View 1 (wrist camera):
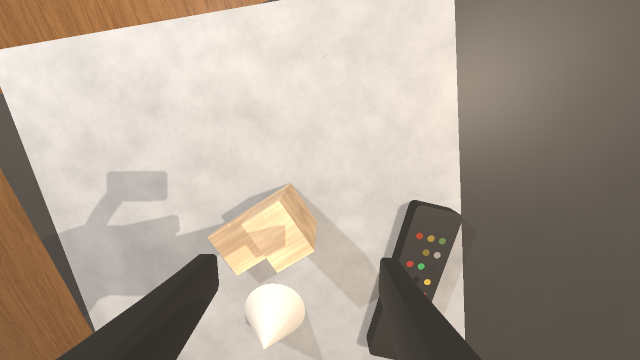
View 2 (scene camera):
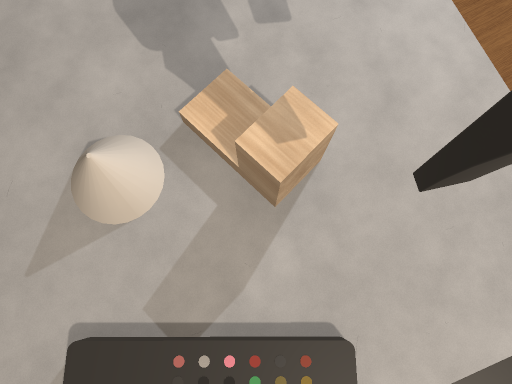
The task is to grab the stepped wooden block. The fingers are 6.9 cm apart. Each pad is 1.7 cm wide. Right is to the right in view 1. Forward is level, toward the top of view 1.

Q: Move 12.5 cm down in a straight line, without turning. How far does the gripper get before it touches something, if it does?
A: About 9.1 cm
